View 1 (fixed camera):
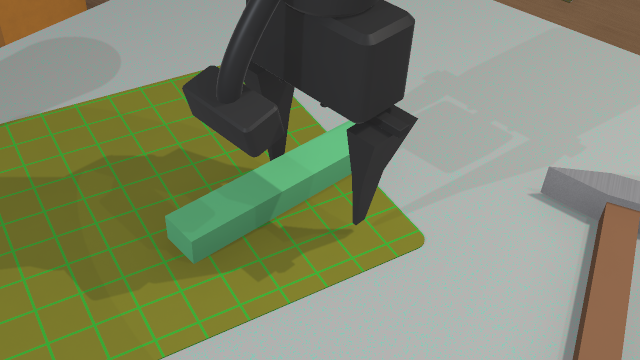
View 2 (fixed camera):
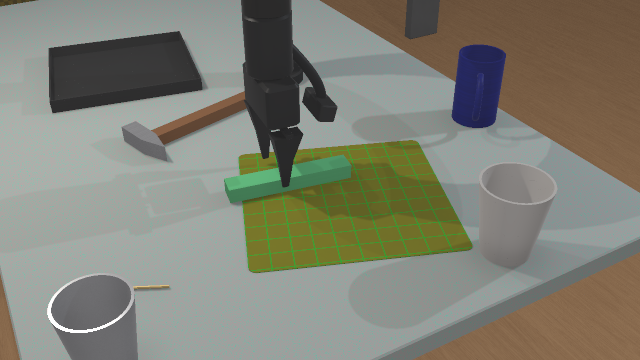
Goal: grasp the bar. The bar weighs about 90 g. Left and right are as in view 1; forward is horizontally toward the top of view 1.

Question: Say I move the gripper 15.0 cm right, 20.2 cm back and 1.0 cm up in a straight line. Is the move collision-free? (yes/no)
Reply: no
